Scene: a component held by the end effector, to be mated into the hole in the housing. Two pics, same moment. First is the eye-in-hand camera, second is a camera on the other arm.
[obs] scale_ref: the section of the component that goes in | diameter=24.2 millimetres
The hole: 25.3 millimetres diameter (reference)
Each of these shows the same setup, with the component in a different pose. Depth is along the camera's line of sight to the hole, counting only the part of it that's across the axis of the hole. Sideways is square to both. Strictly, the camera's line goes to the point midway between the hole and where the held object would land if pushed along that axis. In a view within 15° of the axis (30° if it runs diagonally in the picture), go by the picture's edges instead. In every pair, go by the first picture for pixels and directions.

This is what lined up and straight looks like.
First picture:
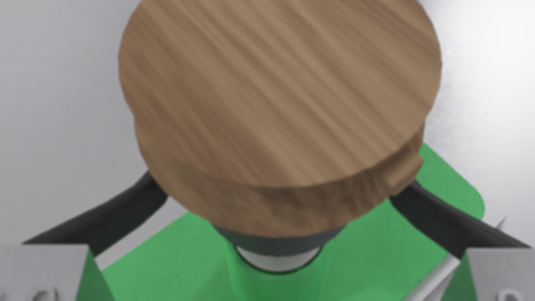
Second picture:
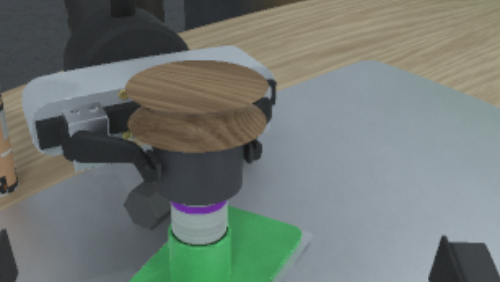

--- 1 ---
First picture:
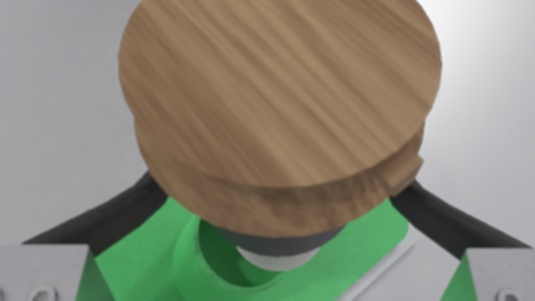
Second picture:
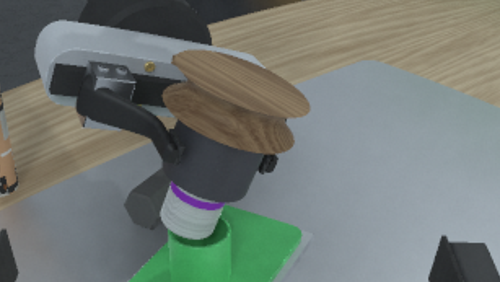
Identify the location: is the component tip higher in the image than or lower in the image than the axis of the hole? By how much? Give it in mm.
higher, 1.2 mm
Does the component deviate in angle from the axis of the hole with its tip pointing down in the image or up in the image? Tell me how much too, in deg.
down, 7°
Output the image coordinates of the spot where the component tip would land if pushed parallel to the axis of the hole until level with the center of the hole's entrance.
[270, 230]

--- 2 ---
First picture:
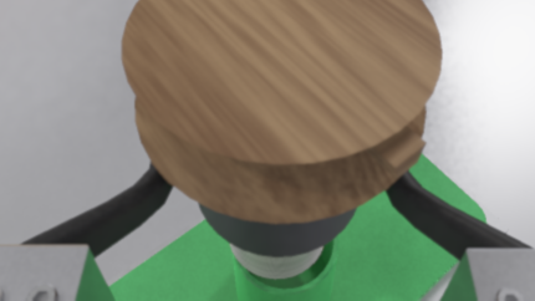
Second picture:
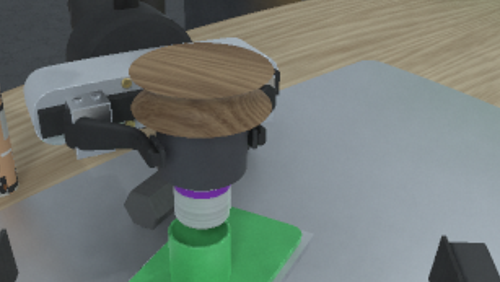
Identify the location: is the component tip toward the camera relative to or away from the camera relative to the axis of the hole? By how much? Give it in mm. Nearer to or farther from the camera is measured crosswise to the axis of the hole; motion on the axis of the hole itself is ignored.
toward, 1.8 mm
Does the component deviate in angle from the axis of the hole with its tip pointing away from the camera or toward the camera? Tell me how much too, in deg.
toward, 2°
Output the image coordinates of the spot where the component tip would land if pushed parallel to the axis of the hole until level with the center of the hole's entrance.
[276, 244]

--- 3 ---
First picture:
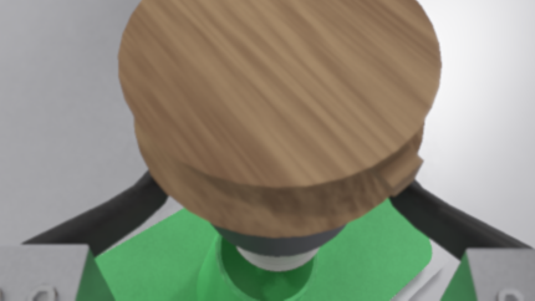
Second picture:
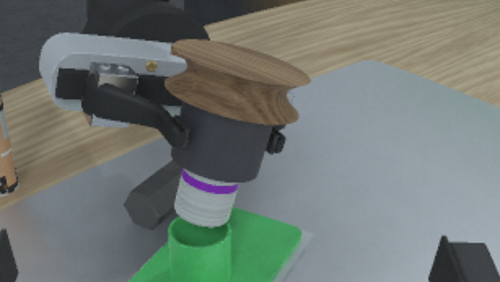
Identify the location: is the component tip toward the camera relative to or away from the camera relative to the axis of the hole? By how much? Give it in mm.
away, 2.1 mm
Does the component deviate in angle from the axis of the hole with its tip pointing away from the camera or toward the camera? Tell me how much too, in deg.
away, 8°
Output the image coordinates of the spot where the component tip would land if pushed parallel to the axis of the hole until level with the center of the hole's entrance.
[268, 240]
